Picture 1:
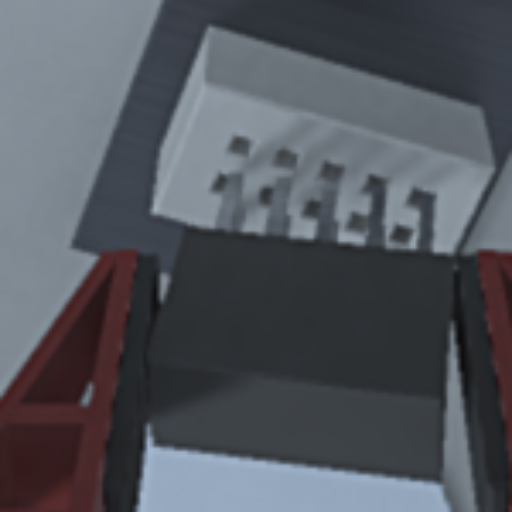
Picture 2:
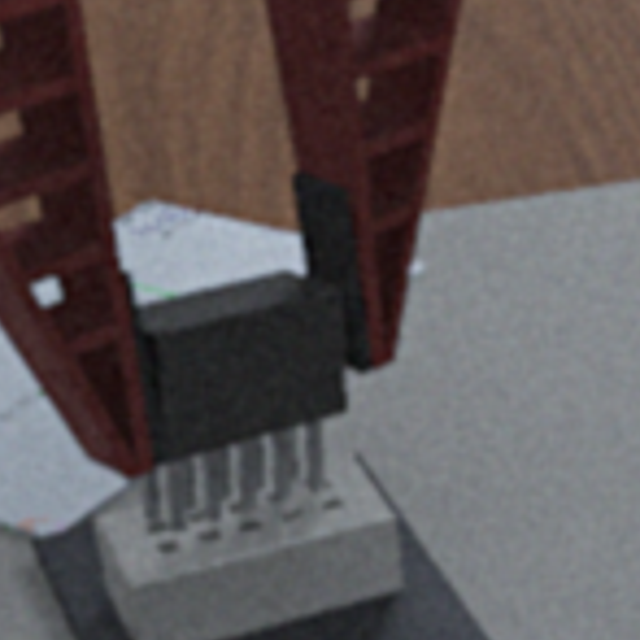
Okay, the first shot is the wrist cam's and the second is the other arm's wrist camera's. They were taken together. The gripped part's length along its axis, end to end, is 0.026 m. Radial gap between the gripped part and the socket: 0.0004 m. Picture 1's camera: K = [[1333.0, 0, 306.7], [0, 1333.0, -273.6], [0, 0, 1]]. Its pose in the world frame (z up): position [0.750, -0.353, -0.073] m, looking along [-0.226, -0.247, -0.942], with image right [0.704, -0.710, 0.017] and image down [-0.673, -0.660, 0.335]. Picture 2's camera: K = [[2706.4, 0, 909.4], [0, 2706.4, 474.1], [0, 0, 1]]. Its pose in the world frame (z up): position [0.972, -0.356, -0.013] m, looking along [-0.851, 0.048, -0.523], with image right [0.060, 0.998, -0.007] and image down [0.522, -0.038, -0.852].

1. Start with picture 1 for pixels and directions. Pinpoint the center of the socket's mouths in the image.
(323,192)
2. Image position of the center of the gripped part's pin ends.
(331,206)
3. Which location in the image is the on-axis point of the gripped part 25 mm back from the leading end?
(295,412)
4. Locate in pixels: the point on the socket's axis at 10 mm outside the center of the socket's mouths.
(326,259)
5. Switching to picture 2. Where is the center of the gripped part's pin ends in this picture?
(235,502)
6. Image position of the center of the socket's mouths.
(243,515)
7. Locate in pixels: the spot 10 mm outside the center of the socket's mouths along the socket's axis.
(232,445)
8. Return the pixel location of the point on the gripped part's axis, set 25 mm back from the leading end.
(225,309)
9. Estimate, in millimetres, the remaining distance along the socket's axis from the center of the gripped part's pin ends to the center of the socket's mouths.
2 mm
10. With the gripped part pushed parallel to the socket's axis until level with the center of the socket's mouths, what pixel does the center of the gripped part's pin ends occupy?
(238,517)
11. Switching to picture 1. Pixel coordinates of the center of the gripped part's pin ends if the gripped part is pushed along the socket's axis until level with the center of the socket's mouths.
(331,192)
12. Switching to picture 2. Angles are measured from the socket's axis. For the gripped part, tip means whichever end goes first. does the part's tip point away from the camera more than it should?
no
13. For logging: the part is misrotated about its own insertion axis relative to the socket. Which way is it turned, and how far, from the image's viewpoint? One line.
counterclockwise 20 degrees
